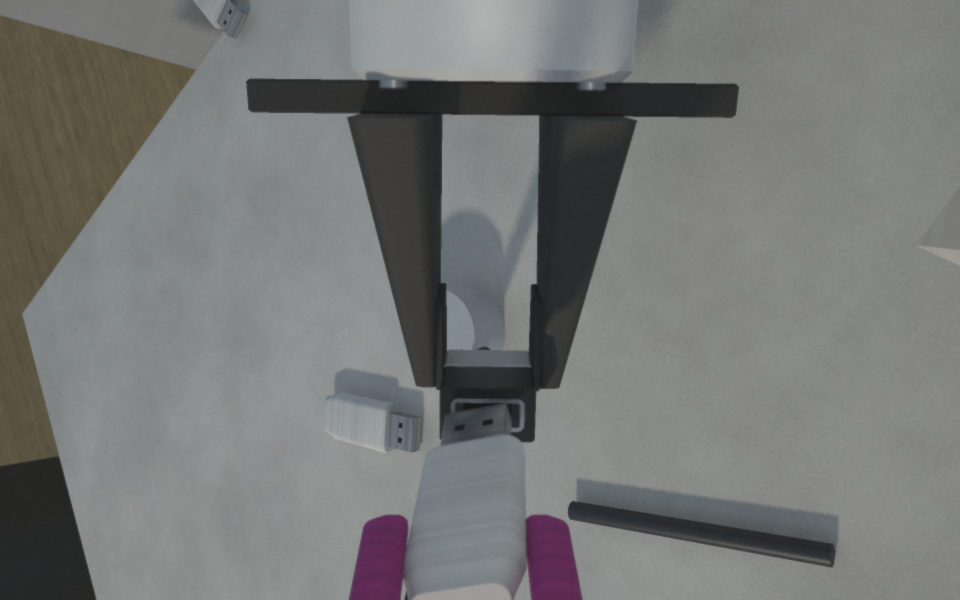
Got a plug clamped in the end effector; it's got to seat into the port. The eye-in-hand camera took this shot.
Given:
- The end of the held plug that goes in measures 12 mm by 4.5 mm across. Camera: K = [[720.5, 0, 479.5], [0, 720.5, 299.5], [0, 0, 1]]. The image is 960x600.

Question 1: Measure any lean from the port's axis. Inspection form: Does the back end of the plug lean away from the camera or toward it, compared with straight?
The back end leans 11.0° away from the camera.
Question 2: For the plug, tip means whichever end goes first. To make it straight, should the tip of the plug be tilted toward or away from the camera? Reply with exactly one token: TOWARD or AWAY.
AWAY
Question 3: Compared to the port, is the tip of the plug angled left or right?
Right.
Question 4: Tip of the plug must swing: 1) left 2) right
1
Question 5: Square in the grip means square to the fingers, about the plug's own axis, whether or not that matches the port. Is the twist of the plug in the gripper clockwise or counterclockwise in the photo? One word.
counterclockwise
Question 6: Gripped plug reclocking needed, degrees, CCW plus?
-15.0°
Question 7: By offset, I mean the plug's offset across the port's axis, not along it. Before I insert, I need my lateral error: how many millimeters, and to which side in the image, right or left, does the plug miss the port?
1.7 mm, left
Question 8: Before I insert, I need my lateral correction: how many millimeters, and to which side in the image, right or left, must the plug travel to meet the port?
1.7 mm, right
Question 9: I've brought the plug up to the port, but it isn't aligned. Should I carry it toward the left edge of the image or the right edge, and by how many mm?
The right edge, 1.7 mm
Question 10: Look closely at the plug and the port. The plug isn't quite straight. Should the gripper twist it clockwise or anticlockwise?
clockwise
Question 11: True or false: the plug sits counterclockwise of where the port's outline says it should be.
True.
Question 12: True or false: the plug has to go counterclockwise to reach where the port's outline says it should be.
False.
